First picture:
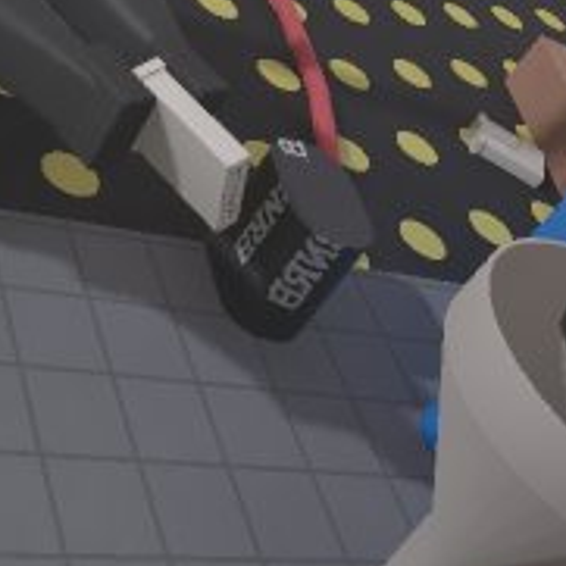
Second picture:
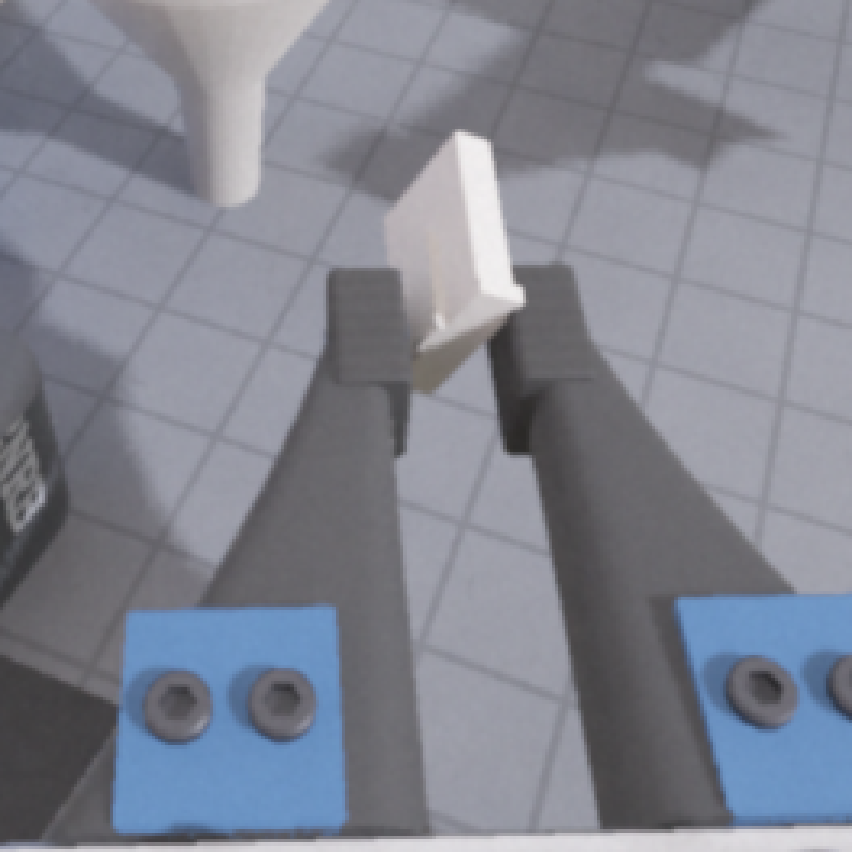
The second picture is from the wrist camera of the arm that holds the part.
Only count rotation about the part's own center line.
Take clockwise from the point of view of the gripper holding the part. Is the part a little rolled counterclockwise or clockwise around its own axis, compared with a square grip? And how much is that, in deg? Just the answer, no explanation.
Clockwise, 26°
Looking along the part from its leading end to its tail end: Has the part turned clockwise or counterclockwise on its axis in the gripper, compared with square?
Counterclockwise
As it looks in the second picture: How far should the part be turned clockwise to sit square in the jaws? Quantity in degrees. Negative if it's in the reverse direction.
-26
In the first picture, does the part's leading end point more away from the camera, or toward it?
Toward
